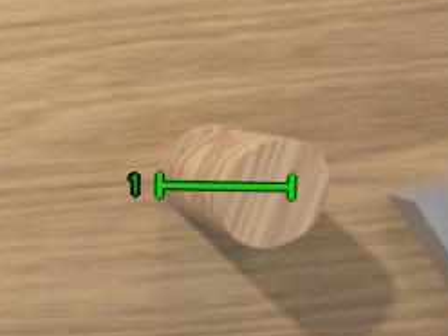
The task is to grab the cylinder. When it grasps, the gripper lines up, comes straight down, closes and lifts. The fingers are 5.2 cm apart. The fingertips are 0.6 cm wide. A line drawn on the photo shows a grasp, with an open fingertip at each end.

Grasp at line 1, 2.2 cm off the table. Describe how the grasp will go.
It's held firmly, and lifts cleanly.
